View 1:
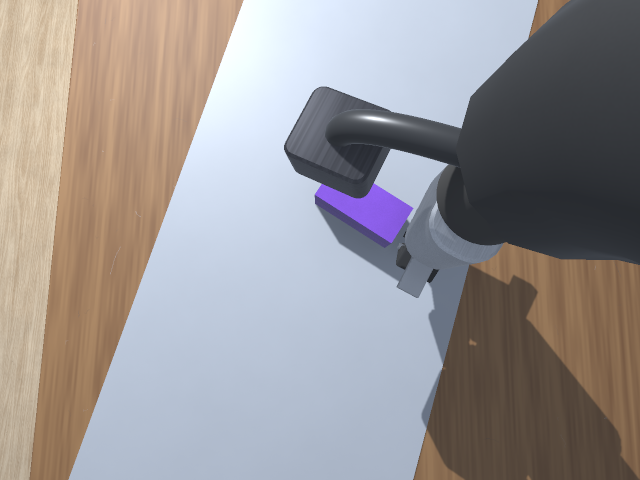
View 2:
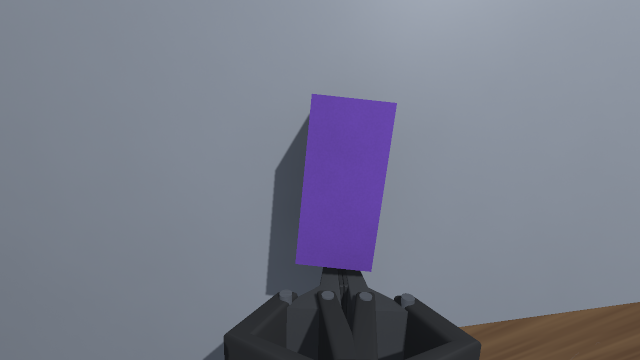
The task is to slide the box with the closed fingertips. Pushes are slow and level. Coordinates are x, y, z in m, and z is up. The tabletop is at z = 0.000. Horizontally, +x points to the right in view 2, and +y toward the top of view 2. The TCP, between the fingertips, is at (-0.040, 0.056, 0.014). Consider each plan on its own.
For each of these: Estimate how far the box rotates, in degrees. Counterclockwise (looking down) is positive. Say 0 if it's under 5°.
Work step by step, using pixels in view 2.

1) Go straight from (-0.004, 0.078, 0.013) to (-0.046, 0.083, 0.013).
Center of mass: (340, 181)
Path: (413, 238) to (326, 229)
Looking along the push, its line passes 0.024 m left of the center of mass.
Pushing on the left turns it clockwise.
Answer: -39

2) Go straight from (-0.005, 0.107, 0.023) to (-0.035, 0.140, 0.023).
Center of mass: (340, 181)
Path: (424, 184) to (355, 103)
Looking along the push, its line passes 0.026 m right of the center of mass.
Pushing on the right turns it counterclockwise.
Answer: 30
